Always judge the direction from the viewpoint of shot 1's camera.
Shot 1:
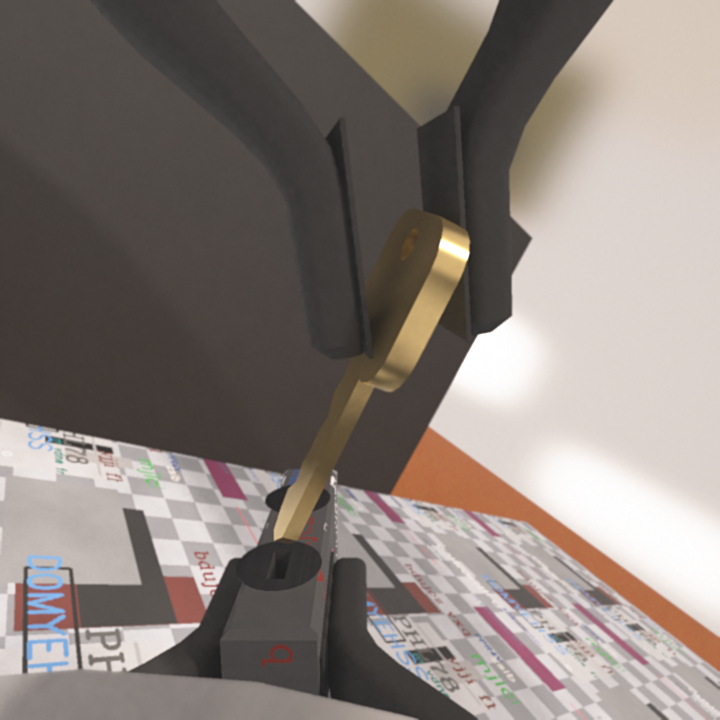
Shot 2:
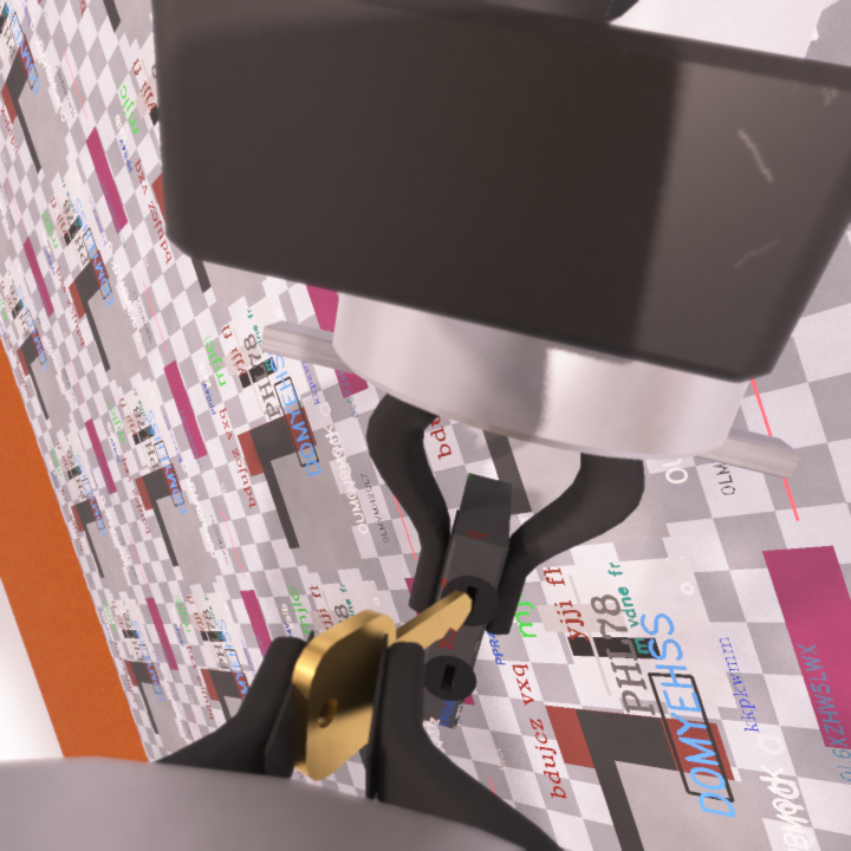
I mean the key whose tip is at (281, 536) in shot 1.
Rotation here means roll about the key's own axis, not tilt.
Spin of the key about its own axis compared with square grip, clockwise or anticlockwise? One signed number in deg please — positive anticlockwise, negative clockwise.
-2
